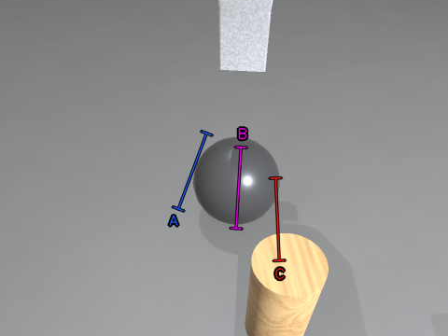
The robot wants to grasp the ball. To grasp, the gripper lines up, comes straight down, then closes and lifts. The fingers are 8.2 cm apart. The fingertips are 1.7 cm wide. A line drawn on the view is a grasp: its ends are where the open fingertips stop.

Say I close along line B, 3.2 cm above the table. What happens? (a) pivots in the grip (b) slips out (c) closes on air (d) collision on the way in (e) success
e
